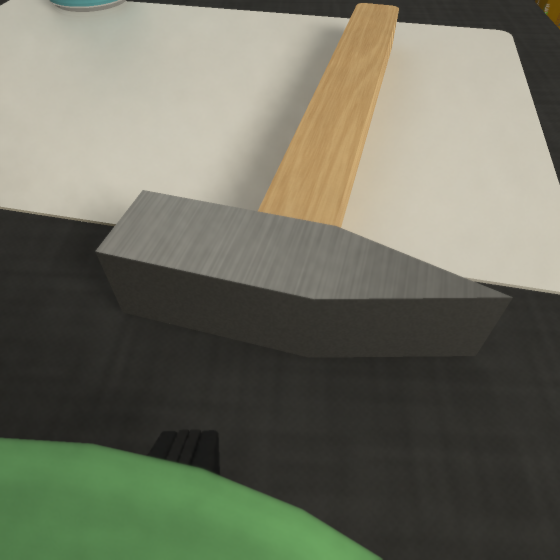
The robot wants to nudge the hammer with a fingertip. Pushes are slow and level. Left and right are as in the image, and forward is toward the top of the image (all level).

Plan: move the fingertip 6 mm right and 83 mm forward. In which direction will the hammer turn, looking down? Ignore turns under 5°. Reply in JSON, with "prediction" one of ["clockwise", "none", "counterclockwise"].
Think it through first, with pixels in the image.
The push goes from [191, 464] to [240, 217].
In the image, it goes mostly up.
The center of mass is at [277, 251]. Projected to the push's height, it's at [277, 231].
The push's line passes left of the center of mass.
Pushing up, left of the center of mass, turns it clockwise.
Answer: {"prediction": "clockwise"}
